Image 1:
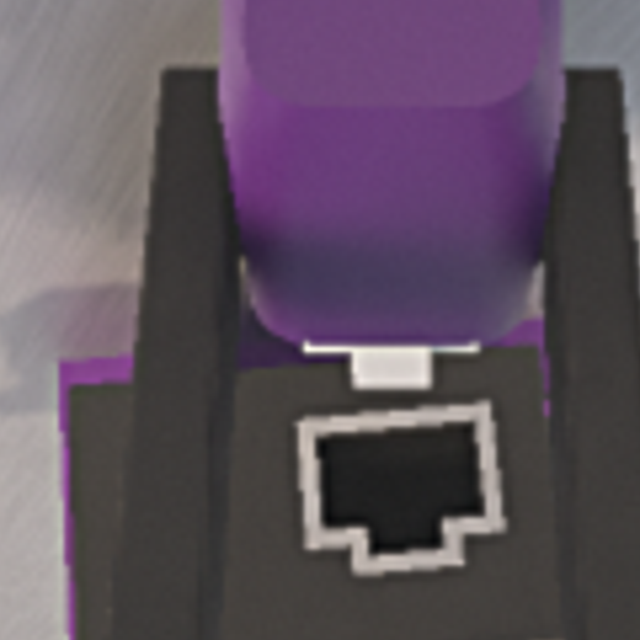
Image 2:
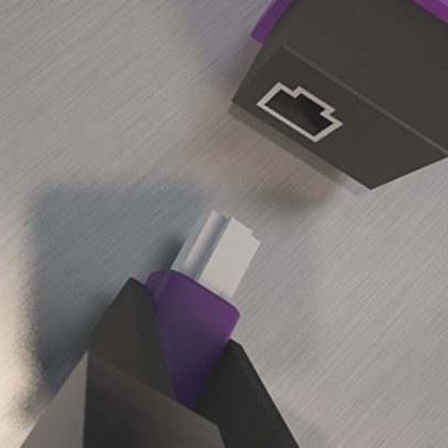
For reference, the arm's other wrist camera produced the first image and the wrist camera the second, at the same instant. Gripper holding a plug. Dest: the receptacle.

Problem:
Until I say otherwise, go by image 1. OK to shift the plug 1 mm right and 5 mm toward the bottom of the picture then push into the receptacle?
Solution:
Not yet. Twist the plug 5° counterclockwise, as seen from its rear end. Then make that move, and push it straight in.
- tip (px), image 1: [391, 306]
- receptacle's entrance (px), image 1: [399, 475]
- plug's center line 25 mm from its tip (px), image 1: [391, 182]
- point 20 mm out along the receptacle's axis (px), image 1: [400, 405]
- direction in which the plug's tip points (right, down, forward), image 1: [0.00, 0.44, 0.90]
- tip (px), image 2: [230, 227]
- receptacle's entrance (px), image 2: [298, 113]
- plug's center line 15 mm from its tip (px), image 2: [195, 291]
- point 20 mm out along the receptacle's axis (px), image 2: [253, 196]
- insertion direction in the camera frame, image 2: [0.49, -0.86, 0.17]
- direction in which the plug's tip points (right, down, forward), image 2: [0.49, -0.86, 0.17]
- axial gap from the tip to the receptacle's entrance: 26 mm
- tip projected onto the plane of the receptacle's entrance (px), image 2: [285, 124]
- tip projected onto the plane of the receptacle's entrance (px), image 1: [391, 407]
